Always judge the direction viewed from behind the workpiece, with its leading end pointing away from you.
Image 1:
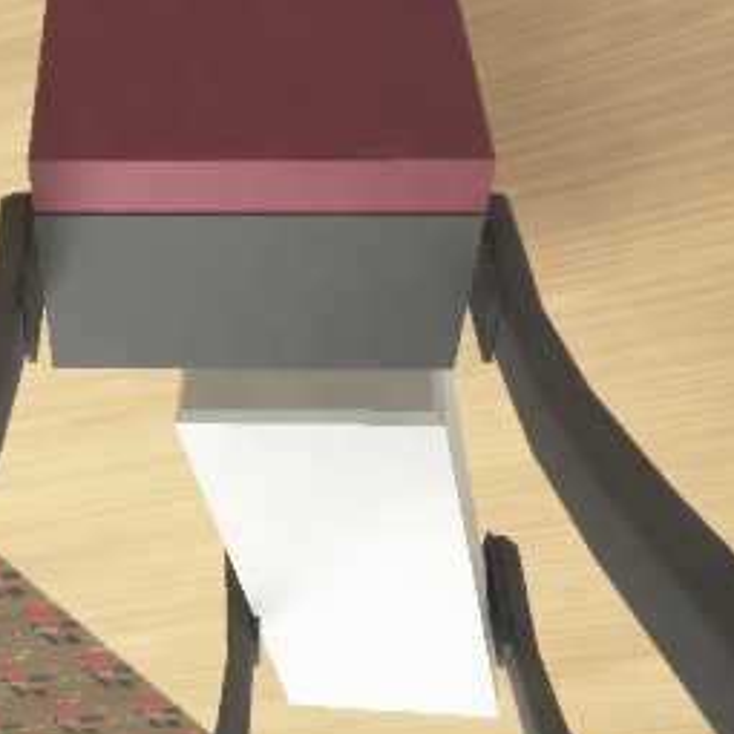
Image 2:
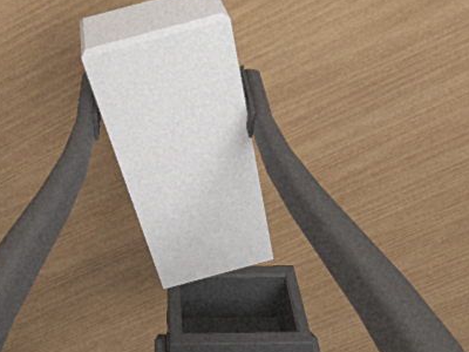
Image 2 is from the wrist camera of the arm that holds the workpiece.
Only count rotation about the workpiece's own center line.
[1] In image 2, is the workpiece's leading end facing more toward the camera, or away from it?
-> away
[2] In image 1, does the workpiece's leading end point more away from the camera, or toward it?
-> toward
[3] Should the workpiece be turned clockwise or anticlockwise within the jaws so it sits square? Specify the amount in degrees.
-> clockwise, 7°
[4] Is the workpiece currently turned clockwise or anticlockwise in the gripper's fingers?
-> anticlockwise
